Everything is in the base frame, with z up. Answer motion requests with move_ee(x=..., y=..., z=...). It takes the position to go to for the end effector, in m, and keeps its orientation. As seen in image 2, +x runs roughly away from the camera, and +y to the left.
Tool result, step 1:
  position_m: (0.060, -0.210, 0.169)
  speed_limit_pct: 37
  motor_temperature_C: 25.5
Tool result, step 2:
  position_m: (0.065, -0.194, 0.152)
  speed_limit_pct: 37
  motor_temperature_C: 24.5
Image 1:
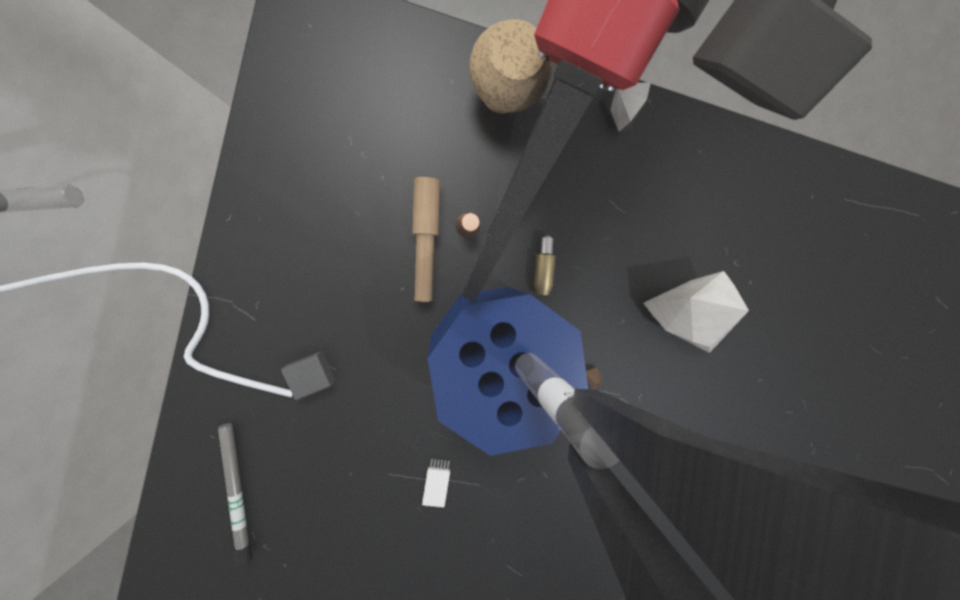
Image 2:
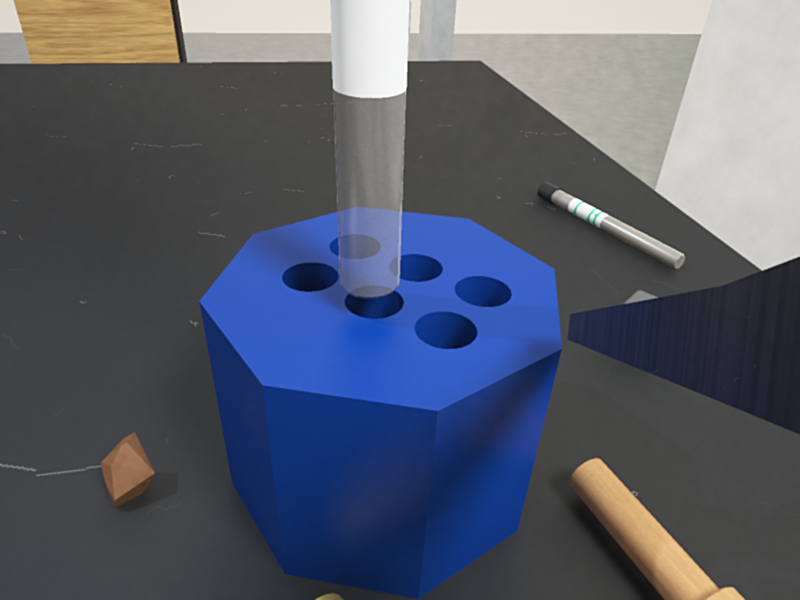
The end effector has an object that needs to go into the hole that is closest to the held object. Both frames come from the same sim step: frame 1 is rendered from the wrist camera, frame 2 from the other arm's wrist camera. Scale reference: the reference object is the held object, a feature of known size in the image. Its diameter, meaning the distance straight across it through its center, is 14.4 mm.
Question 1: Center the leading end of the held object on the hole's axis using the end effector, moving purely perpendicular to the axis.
move_ee(x=0.067, y=-0.195, z=0.152)
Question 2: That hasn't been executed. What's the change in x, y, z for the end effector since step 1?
(0.005, 0.016, -0.017)
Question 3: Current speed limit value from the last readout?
37%
